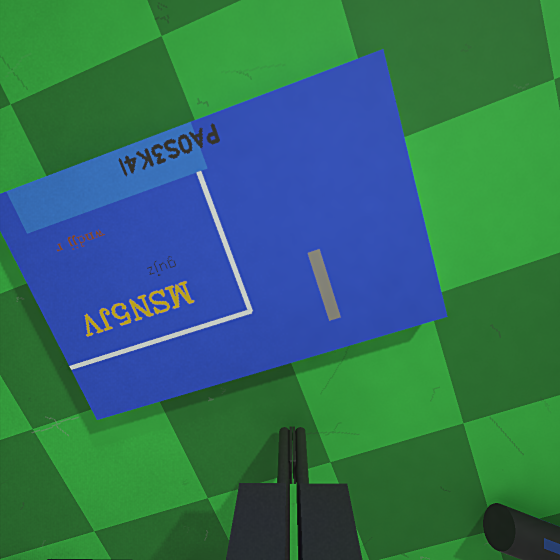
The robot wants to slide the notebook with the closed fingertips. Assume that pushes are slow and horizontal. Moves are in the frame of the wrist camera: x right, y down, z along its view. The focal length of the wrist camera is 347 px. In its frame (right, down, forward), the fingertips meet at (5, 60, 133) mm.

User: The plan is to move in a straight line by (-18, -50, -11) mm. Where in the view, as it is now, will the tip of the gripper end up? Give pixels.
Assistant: (242, 307)

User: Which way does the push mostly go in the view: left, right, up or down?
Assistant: up

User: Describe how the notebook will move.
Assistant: It slides along with almost no turn.
